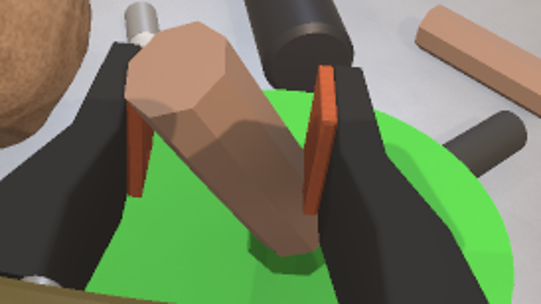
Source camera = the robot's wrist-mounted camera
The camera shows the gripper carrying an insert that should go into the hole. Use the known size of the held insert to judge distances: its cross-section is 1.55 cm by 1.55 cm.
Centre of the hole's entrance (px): (291, 240)
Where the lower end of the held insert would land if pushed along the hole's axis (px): (291, 241)

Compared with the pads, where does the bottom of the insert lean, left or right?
Right
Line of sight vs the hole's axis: 40.1°

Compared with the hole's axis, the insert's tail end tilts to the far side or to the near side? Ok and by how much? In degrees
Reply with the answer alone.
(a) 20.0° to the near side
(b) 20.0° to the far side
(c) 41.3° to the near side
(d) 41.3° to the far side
a
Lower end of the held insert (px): (296, 217)
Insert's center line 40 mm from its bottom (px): (204, 105)

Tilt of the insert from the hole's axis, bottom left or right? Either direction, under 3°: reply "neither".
Right

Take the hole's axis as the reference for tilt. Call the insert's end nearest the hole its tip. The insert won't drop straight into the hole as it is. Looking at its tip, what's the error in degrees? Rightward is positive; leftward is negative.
+24.4°
